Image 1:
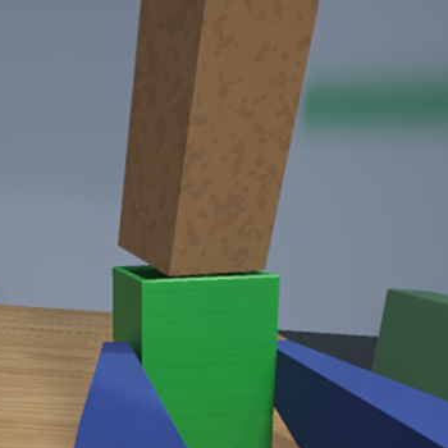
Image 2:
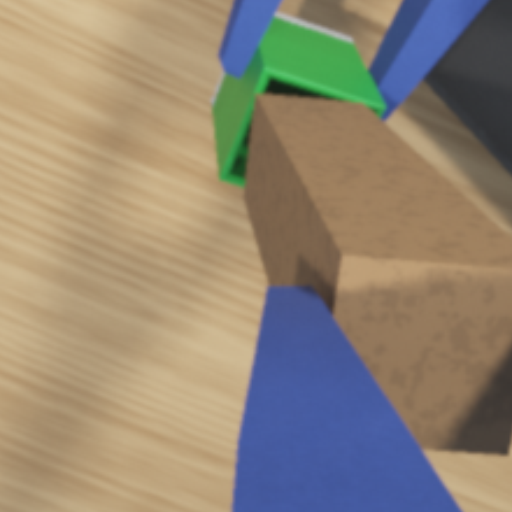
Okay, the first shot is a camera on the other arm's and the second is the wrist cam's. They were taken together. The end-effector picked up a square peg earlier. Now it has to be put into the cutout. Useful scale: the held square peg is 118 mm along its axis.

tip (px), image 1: (187, 257)
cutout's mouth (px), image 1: (187, 270)
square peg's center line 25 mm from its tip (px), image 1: (202, 154)
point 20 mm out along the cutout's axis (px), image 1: (188, 189)
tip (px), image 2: (302, 151)
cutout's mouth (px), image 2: (300, 145)
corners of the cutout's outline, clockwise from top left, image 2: (269, 78), (374, 113), (329, 206), (229, 176)
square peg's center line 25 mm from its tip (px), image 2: (317, 176)
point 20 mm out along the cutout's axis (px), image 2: (311, 181)
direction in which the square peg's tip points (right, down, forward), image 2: [-0.02, -0.31, 0.95]
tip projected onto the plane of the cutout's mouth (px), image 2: (300, 145)
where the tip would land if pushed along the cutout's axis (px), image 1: (187, 270)
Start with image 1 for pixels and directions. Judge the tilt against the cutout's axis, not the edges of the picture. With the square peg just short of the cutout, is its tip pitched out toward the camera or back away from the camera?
Back away from the camera
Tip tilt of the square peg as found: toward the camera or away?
As found, the tip is tilted 10° away from the camera.
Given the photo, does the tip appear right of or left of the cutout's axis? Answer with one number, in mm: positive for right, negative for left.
0
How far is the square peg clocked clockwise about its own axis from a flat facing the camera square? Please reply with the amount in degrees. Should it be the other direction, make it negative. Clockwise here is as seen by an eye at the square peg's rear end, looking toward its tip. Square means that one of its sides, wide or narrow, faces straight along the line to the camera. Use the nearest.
-35
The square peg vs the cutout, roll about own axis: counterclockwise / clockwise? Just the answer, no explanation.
counterclockwise
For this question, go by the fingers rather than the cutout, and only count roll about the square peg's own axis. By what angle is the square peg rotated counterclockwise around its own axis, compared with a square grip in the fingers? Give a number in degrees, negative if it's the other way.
-6
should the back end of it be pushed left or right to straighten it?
left
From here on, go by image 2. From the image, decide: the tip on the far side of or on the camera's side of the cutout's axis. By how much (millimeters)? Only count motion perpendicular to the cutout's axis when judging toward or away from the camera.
0 mm
